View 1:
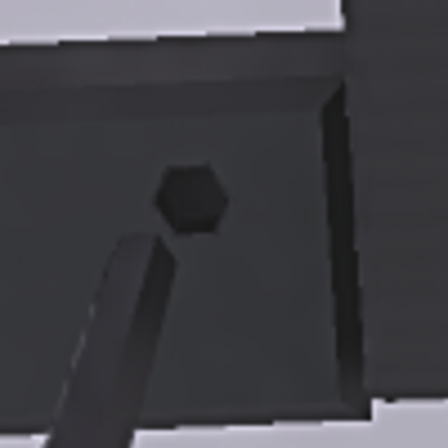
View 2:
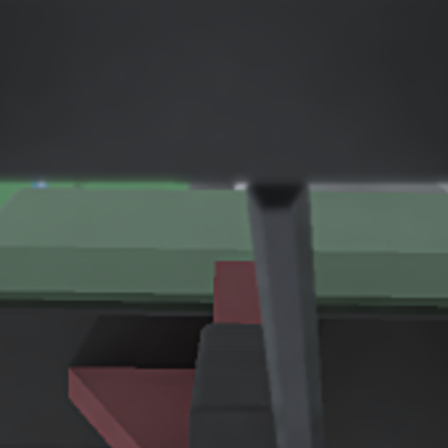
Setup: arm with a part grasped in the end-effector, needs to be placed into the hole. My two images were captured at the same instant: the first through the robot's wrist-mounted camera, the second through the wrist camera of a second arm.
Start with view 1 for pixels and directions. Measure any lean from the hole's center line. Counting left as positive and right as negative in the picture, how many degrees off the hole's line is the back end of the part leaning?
-2°

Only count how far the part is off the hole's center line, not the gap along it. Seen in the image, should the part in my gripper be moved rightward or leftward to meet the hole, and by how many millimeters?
Rightward, 1.4 mm
